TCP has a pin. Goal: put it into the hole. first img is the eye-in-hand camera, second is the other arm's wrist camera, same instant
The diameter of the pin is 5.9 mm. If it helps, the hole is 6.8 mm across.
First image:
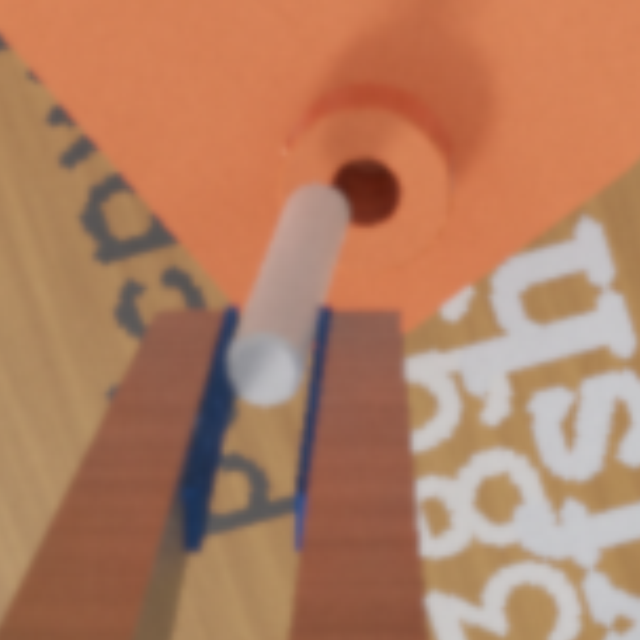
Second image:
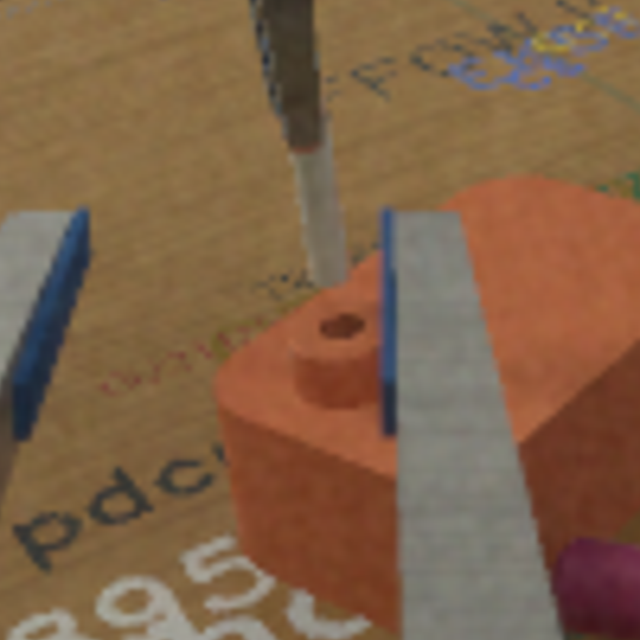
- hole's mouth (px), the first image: (365,192)
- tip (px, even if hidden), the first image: (317,212)
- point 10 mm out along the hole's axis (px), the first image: (360,227)
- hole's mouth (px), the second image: (342,327)
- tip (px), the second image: (331,280)
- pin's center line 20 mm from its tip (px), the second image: (312,156)
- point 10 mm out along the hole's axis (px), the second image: (333,267)
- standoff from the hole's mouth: 5.6 mm
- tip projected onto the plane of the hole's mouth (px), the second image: (336,313)
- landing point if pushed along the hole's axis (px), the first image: (321,193)
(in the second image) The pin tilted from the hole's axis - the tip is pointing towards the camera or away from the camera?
towards
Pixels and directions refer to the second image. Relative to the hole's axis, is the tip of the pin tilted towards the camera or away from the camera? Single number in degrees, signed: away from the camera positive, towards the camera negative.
-3
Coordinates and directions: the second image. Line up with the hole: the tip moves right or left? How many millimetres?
right, 0.6 mm
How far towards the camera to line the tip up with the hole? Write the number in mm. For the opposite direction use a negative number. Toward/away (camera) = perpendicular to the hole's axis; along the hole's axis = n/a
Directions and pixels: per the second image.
4.0
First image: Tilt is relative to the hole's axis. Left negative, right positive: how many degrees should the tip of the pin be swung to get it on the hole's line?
-3°
